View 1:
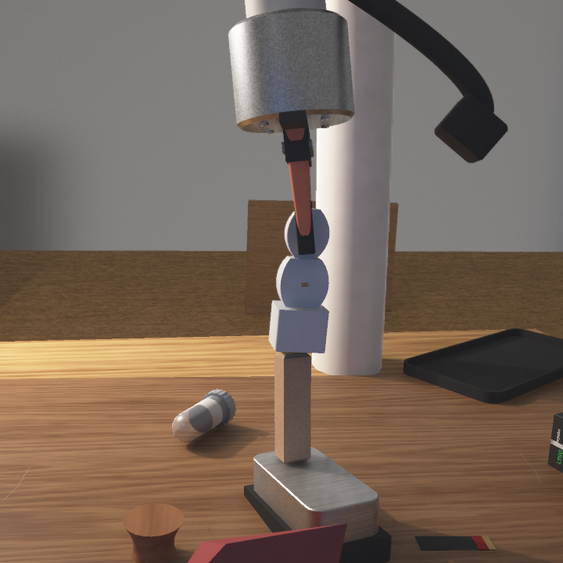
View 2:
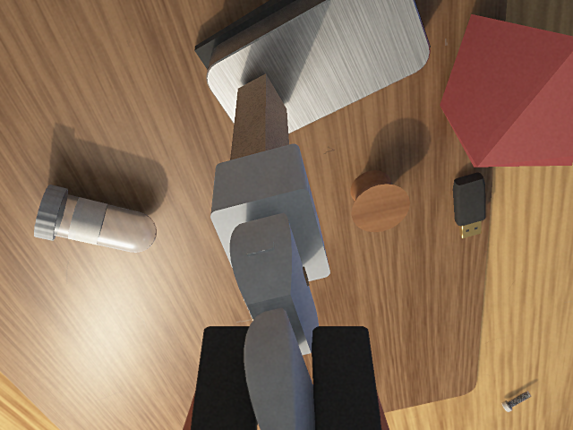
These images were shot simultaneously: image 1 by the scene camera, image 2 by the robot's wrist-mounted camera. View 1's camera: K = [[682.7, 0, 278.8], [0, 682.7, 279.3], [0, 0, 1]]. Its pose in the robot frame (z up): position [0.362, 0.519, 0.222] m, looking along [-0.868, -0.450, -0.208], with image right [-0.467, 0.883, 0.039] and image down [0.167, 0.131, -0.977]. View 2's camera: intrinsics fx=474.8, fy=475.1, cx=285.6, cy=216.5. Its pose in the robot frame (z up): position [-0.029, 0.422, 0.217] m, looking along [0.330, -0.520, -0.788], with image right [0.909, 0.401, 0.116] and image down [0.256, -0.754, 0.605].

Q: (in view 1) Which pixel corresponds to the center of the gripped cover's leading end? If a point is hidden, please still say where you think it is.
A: (296, 346)
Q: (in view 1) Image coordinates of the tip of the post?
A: (292, 352)
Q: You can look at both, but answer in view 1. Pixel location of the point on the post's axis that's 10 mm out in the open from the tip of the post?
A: (292, 335)
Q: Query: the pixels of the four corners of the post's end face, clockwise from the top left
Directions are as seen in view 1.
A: (278, 351), (299, 349), (306, 352), (285, 354)
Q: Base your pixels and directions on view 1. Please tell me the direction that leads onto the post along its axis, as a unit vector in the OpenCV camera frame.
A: [0.00, 0.99, 0.12]
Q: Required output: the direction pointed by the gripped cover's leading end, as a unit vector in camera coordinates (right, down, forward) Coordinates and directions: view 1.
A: [-0.09, 0.98, 0.17]
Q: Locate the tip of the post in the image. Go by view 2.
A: (261, 193)
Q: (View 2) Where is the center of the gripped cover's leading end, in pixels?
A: (269, 195)
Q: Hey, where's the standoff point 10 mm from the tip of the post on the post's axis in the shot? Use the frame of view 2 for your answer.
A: (261, 213)
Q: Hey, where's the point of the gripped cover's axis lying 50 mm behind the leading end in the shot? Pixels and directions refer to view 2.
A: (279, 318)
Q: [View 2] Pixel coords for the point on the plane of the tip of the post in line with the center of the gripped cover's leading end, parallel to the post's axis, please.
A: (269, 187)
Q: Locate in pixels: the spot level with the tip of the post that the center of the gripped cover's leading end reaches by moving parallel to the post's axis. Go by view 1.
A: (296, 353)
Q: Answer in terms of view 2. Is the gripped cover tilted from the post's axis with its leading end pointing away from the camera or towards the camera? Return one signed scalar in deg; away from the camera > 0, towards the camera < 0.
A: 5
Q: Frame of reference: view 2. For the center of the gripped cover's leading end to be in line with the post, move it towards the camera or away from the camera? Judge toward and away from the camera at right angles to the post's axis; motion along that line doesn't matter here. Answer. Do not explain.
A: away
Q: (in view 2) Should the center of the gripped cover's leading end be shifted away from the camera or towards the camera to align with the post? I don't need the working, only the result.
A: away
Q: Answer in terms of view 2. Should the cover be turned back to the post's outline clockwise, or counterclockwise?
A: counterclockwise
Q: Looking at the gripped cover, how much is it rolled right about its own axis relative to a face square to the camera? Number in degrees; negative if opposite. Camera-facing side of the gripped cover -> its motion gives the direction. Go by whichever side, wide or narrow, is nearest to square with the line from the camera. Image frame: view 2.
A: -12
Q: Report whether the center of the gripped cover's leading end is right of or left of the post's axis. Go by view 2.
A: right
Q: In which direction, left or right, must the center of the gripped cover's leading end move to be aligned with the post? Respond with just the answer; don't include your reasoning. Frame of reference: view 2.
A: left
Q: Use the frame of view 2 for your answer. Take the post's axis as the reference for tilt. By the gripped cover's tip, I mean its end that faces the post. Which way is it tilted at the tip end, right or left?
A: left
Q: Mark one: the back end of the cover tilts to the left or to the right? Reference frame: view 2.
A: right
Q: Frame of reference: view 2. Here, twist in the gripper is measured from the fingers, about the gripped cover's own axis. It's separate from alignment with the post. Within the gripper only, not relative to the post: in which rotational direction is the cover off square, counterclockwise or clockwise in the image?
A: Counterclockwise
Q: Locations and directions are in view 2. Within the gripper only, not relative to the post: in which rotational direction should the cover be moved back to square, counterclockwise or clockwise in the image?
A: Clockwise
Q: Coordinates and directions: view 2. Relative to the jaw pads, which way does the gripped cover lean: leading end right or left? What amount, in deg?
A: left, 4 degrees
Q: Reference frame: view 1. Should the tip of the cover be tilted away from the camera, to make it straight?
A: No
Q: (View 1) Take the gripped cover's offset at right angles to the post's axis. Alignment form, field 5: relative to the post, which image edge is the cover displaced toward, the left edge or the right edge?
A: Right edge
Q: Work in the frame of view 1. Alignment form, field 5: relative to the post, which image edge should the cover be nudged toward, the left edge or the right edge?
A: Left edge
